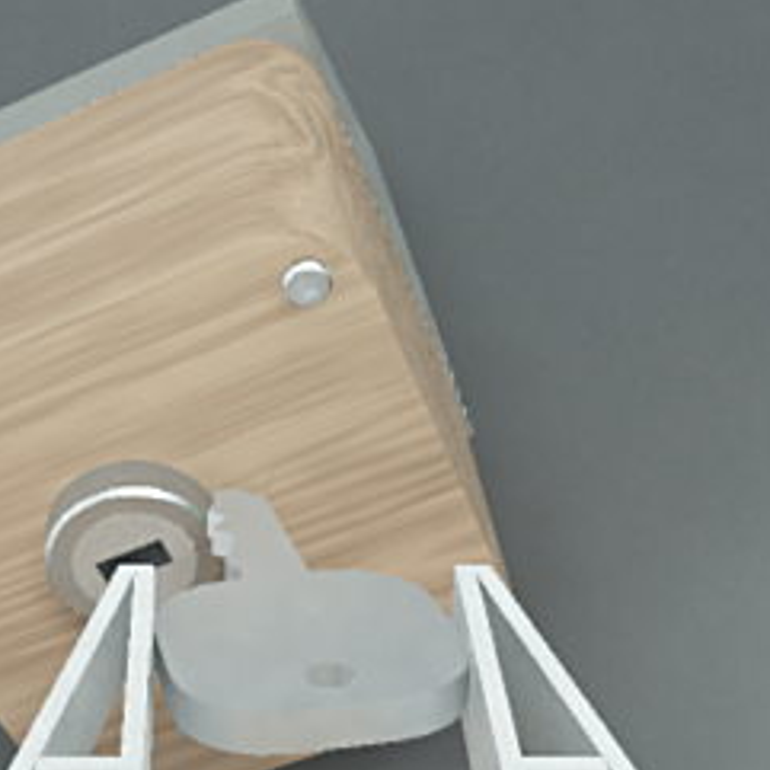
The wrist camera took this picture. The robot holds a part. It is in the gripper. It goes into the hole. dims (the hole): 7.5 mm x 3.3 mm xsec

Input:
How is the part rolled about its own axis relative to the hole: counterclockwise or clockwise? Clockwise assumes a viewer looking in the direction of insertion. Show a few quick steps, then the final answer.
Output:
Across its tip, its midline runs from [214, 503] to [234, 501]
Matched to the hole, that would run from [215, 507] to [233, 497]
So it's rolled about 24° clockwise
Answer: Clockwise
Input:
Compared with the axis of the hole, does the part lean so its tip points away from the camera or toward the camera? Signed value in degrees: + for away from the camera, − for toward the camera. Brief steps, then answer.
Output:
Tip at [224, 502]
30 mm back along its center line: [295, 633]
If it were straight, that would be at [243, 713]
The difference has a component of 66.4 px toward the camera
At about 8.85 px/mm, that's 66.4 / 8.85 = 7.5 mm
Its rear end leans asin(7.5 / 30) = 14° that way, so its tip points away from the camera
Answer: 14
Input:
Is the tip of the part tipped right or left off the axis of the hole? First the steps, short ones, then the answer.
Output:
Tip at [224, 502]
30 mm back along its center line: [295, 633]
If it were straight, that would be at [243, 713]
The difference has a component of 54.1 px right
At about 11.98 px/mm, that's 54.1 / 11.98 = 4.5 mm
Its rear end leans asin(4.5 / 30) = 9° that way, so its tip points left
Answer: Left
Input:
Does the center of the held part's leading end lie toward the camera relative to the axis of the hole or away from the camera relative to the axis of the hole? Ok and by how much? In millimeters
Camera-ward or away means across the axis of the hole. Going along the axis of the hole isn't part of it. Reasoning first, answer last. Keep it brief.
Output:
Tip at [224, 502], hole at [134, 562]
Gap along the axis ≈ 1.6 mm
Pushed straight in, it lands at [223, 492]
Its miss has a component of 65.4 px toward the camera
Scale that way ≈ 7.89 px/mm
Offset = 65.4 / 7.89 = 8.3 mm
Answer: Toward, 8.3 mm
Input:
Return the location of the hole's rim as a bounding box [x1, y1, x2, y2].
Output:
[94, 538, 174, 586]
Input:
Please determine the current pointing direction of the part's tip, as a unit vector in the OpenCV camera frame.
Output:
[-0.19, -0.40, 0.90]
